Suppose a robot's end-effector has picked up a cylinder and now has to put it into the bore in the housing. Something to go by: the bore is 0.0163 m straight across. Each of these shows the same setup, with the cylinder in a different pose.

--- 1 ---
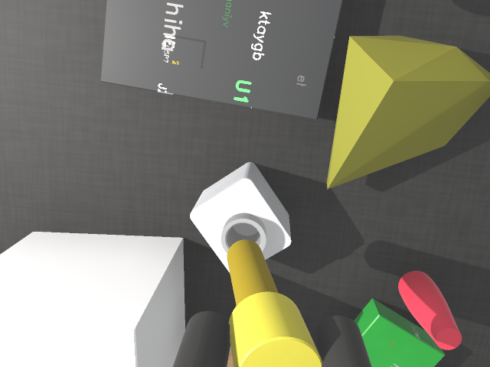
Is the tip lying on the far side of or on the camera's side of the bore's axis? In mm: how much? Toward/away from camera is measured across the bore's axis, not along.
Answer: 1 mm to the far side
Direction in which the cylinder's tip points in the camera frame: [-0.11, -0.25, 0.96]

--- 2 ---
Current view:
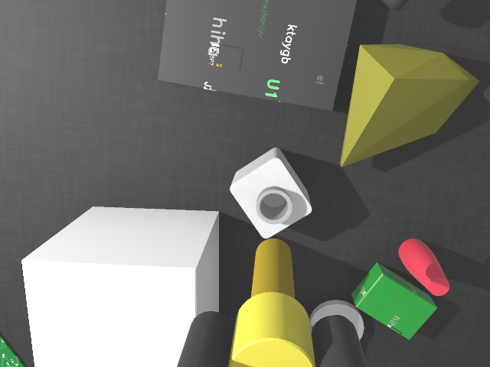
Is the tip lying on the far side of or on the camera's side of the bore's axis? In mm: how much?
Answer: 0 mm
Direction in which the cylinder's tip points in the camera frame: [0.07, -0.26, 0.96]

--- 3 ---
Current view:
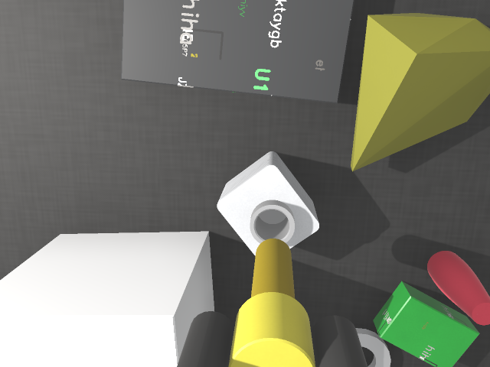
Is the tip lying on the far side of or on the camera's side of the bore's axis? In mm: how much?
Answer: 7 mm to the far side
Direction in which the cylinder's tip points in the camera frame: [0.07, -0.26, 0.96]

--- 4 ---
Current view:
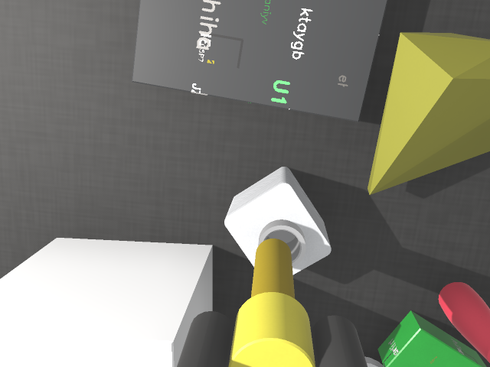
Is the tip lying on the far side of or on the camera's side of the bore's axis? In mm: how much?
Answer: 1 mm to the far side
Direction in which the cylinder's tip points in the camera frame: [0.07, -0.26, 0.96]

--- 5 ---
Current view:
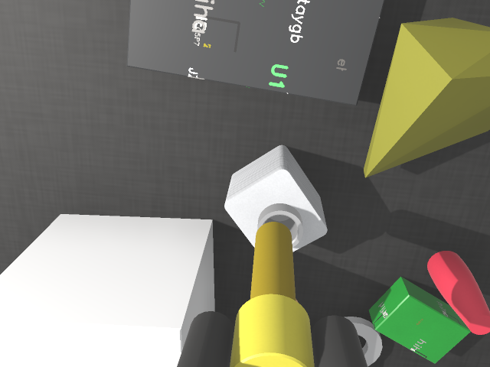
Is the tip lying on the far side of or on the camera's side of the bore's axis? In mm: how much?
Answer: 5 mm to the camera's side
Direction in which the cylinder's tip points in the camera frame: [0.07, -0.39, 0.92]

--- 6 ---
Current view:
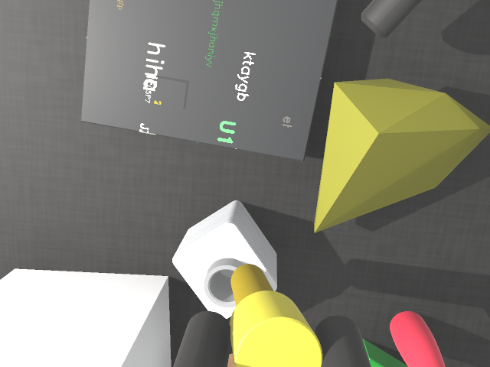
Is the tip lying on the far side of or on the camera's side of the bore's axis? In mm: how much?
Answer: 7 mm to the camera's side
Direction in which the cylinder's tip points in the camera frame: [-0.09, -0.05, 0.99]
